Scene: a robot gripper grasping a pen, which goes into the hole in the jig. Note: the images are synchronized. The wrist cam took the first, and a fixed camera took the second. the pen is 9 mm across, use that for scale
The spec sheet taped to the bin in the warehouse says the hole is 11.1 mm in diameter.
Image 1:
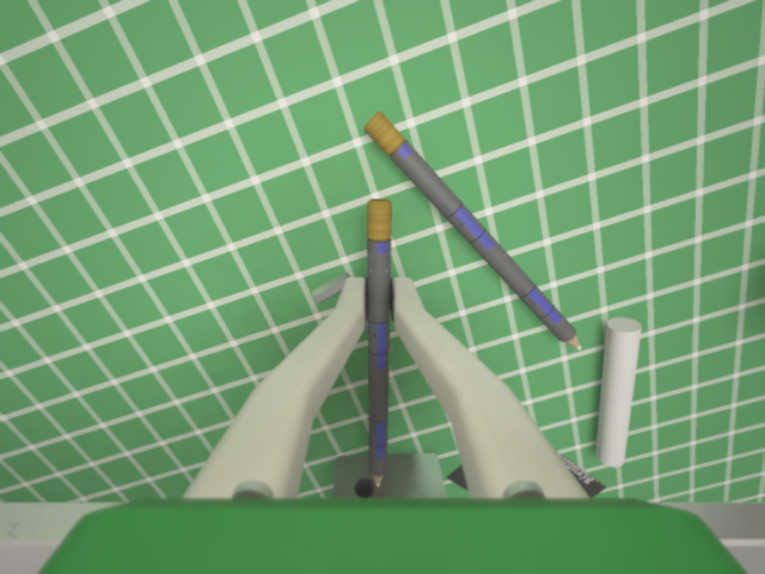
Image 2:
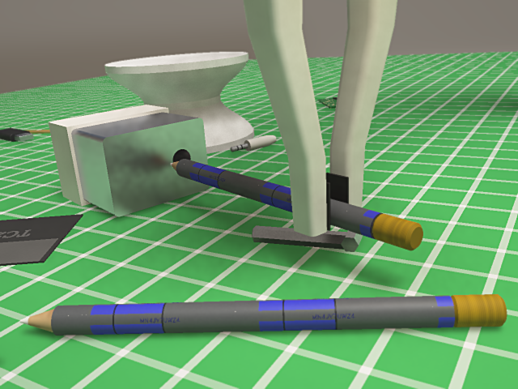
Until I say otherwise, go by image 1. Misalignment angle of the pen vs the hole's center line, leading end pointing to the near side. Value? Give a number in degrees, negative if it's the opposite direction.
0.2
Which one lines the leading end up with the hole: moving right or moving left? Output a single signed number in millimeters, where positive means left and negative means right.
6.8
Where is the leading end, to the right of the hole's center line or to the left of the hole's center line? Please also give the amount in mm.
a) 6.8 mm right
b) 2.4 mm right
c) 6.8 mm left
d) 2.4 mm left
a
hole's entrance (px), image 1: [364, 487]
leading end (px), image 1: [378, 485]
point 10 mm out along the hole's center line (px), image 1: [364, 473]
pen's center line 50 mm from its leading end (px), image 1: [378, 408]
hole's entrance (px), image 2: [181, 159]
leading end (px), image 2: [170, 164]
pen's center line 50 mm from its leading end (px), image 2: [230, 182]
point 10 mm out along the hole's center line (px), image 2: [192, 162]
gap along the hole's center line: 0.2 mm
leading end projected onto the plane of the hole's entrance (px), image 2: [170, 163]
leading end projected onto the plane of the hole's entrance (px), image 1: [378, 485]
